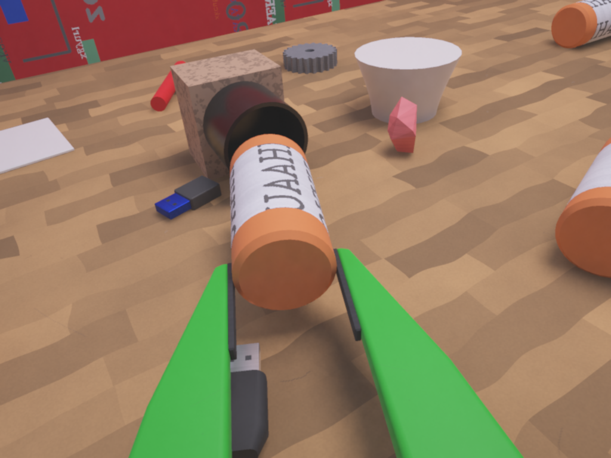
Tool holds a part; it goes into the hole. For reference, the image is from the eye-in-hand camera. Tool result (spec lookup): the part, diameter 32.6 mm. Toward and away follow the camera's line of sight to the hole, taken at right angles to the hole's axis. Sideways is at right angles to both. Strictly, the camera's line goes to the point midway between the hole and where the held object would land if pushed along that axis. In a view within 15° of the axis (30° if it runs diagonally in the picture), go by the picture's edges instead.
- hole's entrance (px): x=267, y=146
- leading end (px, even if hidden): x=268, y=167
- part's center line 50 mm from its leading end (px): x=279, y=238
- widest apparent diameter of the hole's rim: 83 px
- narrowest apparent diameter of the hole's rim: 71 px
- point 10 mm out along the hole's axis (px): x=276, y=155
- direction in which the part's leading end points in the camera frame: [-0.14, -0.58, 0.80]
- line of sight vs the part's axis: 29°
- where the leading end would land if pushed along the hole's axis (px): x=253, y=150
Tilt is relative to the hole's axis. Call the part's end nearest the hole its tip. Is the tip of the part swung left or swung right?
It's swung right.
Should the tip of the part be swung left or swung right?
It should be swung left.
